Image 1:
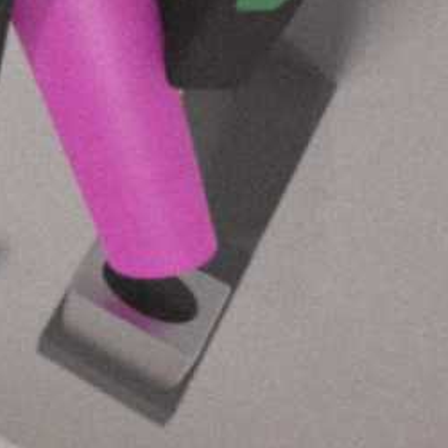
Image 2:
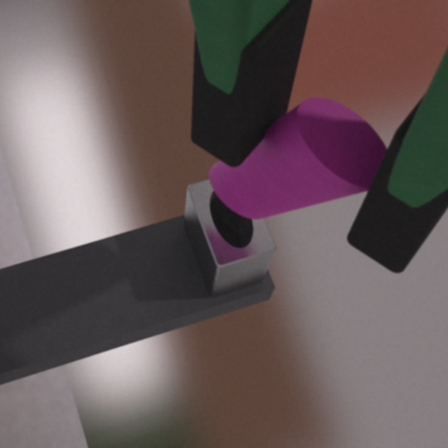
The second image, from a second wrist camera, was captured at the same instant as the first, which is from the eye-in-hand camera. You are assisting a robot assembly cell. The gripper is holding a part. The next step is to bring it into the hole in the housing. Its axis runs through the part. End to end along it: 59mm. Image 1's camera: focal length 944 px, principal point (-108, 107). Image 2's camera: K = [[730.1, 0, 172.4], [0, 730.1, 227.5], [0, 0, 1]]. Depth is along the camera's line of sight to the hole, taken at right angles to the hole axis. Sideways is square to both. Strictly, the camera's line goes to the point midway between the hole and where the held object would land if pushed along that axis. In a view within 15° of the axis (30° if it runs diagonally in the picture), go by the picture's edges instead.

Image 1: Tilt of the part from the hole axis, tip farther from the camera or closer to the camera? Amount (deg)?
0°
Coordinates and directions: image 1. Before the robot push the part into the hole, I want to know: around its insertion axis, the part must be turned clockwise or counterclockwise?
Clockwise
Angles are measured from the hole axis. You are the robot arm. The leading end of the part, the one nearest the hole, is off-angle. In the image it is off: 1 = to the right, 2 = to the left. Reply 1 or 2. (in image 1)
1
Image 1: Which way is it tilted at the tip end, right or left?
right
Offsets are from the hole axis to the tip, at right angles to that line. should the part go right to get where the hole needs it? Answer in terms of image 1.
yes
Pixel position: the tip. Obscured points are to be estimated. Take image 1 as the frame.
(161, 252)
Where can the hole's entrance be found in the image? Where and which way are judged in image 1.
(149, 288)
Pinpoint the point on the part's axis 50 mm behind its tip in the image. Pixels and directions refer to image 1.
(84, 14)
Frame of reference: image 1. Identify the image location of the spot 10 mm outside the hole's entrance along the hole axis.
(160, 266)
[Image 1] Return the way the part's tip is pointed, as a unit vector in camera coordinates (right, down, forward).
[0.37, 0.62, 0.69]
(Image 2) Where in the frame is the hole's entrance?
(231, 216)
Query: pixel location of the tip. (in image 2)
(239, 191)
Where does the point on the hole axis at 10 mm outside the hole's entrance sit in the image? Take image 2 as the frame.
(235, 197)
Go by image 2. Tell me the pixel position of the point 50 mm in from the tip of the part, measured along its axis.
(321, 153)
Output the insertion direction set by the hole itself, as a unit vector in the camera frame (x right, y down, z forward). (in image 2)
[-0.03, 0.40, 0.92]
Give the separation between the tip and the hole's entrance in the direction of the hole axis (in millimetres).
15 mm
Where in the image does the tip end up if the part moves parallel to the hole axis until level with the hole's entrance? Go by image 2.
(232, 219)
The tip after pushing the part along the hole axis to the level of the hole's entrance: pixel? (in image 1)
(145, 286)
